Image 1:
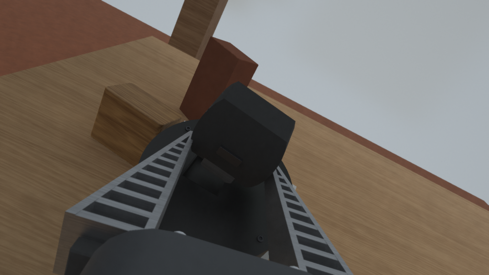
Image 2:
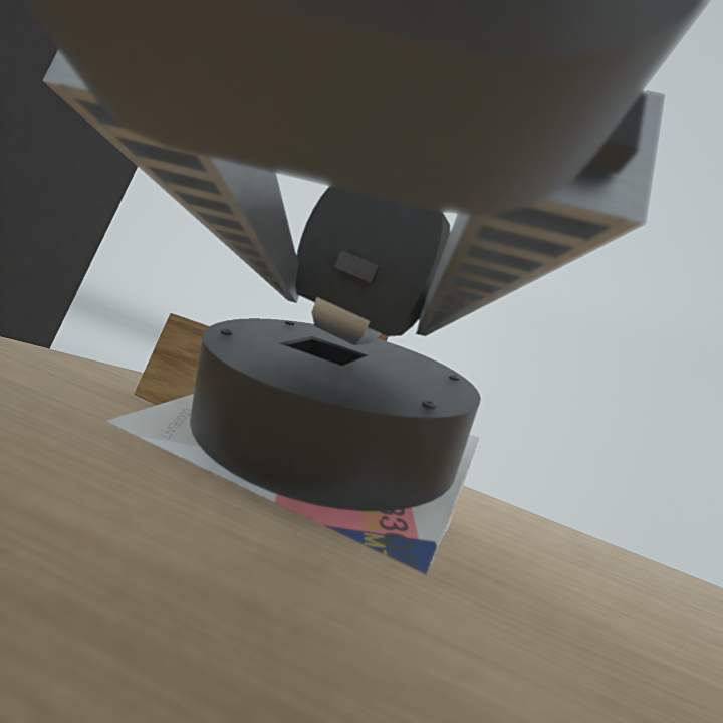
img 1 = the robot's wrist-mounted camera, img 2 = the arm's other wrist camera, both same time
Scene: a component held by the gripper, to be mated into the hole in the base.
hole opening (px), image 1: (209, 170)
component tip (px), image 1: (219, 166)
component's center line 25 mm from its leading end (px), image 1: (236, 143)
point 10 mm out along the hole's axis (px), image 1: (213, 162)
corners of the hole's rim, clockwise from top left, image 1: (202, 149), (233, 167), (217, 194), (182, 174)
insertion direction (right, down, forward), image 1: [-0.32, 0.62, 0.72]
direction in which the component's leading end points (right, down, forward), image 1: [-0.46, 0.60, 0.65]
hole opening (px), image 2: (325, 349)
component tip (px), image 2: (342, 335)
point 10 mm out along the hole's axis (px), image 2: (331, 325)
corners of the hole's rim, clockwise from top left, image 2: (281, 343), (312, 337), (366, 354), (341, 364)
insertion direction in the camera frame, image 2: [-0.24, 0.94, 0.25]
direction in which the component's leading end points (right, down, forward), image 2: [-0.38, 0.90, 0.20]
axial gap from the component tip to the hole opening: 7.0 mm
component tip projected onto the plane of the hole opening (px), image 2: (338, 352)
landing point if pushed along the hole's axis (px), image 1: (216, 171)
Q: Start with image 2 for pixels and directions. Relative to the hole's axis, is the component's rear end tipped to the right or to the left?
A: right
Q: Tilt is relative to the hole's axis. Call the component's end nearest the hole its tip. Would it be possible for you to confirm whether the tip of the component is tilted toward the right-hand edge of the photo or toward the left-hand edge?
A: It is tilted toward the left-hand edge.
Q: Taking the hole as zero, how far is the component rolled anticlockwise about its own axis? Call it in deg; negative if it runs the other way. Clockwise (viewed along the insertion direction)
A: +2
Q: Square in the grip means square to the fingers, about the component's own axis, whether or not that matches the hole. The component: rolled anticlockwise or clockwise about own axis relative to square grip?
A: clockwise
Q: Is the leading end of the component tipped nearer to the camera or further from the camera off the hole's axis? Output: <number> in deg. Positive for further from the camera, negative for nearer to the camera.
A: -2
